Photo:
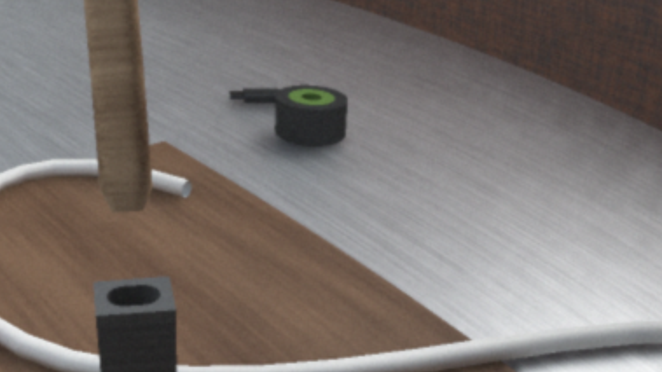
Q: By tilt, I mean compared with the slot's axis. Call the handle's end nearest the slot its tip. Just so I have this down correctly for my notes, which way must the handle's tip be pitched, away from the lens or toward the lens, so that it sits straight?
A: Away
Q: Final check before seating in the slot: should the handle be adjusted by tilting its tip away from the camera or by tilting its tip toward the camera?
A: It should be adjusted by tilting its tip 21° away from the camera.
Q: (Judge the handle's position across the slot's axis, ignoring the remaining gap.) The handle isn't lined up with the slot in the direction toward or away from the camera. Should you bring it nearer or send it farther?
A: Farther
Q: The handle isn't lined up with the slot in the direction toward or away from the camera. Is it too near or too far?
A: Too near
